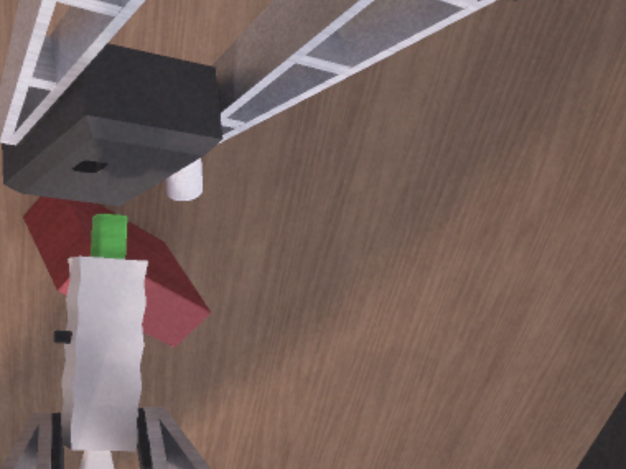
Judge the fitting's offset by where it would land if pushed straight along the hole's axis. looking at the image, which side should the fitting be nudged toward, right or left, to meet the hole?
left
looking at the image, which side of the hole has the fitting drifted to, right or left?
right
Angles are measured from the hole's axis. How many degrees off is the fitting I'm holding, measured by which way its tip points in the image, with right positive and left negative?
7°
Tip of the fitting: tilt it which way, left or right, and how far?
7° to the left
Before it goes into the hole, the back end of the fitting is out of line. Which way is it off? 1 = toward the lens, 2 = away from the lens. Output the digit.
2
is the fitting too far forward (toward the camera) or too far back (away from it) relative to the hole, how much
too far forward, 4 mm
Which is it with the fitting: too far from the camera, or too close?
Too close to the camera, 4 mm.
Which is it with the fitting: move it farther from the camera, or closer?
Move it farther from the camera, 4 mm.
